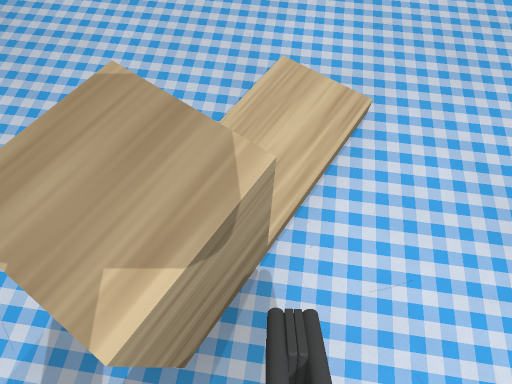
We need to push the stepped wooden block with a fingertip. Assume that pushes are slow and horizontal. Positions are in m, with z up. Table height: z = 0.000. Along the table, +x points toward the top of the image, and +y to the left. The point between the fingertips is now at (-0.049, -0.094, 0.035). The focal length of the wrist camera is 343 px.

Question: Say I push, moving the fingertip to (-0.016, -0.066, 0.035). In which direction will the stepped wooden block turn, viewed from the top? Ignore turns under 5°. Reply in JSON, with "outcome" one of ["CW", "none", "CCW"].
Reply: {"outcome": "none"}

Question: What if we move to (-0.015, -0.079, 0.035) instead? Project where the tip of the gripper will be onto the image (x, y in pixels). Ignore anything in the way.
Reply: (241, 223)

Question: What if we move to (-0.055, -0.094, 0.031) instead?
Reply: (290, 359)

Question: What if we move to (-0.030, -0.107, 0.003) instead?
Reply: (313, 290)

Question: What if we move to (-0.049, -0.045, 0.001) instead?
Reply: (150, 342)

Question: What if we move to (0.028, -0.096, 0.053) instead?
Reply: (289, 87)

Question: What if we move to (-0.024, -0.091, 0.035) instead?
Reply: (276, 250)
